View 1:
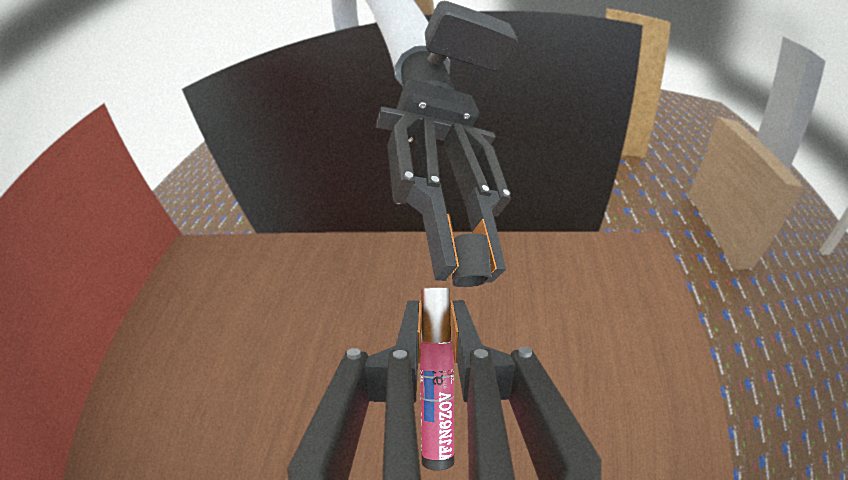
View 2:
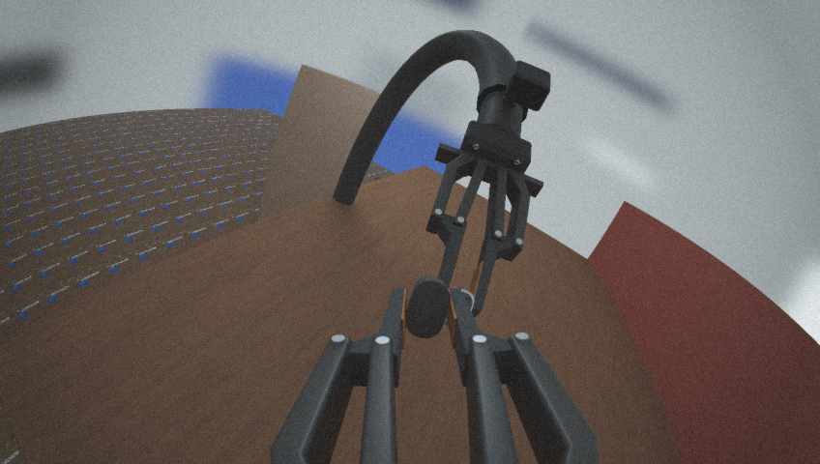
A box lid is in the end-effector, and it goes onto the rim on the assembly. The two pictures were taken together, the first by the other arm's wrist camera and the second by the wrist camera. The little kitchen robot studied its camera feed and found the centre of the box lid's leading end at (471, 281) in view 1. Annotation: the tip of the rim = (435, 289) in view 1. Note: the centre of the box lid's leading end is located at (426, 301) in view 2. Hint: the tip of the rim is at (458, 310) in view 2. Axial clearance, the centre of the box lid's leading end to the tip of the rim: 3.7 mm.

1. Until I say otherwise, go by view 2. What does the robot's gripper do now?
Swing the box lid's rear end 7° up in the image, pivoting on its leading end. Twist it 2° clockwise, as seen from its rear end. Move the box lid 17.3 mm right and 5.4 mm down in the image. Then push it straight on.
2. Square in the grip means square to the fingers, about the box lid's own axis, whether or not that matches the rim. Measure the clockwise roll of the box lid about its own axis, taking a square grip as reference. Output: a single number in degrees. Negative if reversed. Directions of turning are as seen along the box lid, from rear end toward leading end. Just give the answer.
16
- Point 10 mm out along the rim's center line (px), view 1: (434, 269)
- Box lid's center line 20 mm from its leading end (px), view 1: (468, 243)
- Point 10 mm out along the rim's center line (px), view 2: (461, 312)
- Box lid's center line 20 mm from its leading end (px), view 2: (427, 310)
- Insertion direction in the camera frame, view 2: [-0.01, 0.16, 0.99]
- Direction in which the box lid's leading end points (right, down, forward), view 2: [0.02, 0.04, 1.00]
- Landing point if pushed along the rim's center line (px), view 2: (426, 300)
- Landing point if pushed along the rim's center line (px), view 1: (471, 289)
